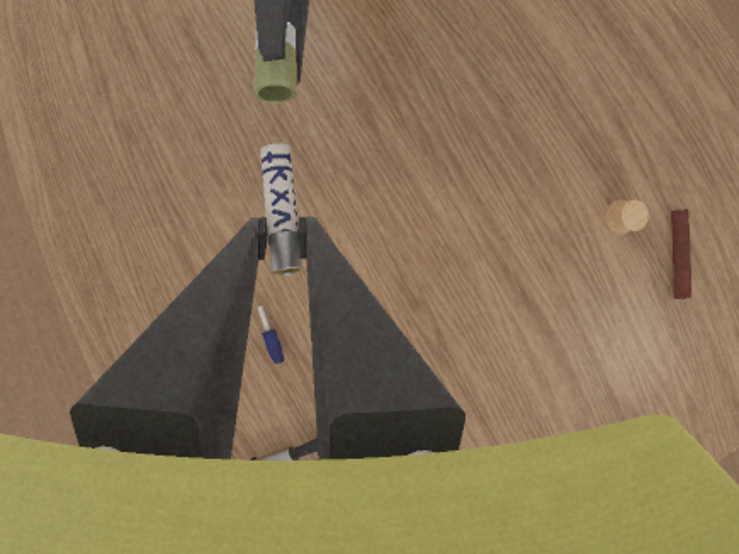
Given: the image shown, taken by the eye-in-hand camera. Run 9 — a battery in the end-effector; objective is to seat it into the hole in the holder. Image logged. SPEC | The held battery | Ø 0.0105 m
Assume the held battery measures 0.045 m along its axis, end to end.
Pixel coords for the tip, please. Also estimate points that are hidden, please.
(275, 148)
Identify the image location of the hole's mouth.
(275, 93)
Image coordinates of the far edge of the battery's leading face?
(275, 153)
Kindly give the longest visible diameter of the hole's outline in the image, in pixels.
34
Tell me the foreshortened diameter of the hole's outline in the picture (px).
16
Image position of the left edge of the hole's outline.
(258, 93)
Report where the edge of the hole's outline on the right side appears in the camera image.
(292, 93)
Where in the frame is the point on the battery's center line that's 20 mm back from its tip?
(280, 202)
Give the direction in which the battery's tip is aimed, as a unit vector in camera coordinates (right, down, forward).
[-0.10, -0.95, 0.28]
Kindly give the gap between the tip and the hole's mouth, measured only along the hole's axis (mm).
23
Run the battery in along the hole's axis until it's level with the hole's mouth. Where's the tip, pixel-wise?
(275, 90)
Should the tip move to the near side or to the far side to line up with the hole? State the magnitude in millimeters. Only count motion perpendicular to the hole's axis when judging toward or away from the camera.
3 mm to the far side
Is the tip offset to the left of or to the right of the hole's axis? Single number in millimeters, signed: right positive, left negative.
0
